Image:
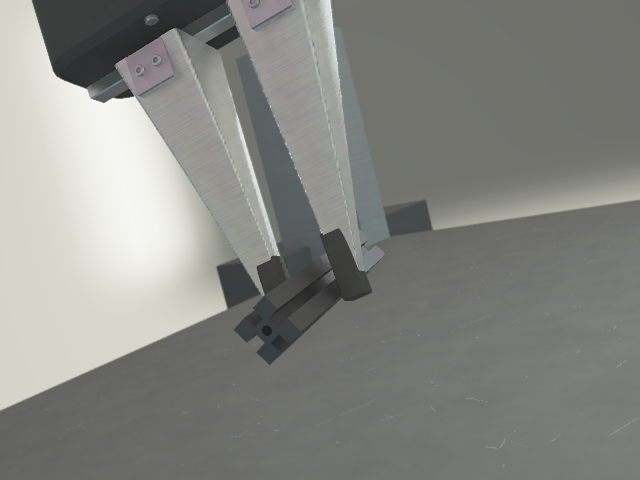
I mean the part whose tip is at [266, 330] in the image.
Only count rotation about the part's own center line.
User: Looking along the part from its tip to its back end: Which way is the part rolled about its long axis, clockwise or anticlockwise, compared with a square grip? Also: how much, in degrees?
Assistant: anticlockwise, 22°

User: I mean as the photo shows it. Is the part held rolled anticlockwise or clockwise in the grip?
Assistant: anticlockwise

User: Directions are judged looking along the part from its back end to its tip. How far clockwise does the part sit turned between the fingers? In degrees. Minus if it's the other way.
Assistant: 22
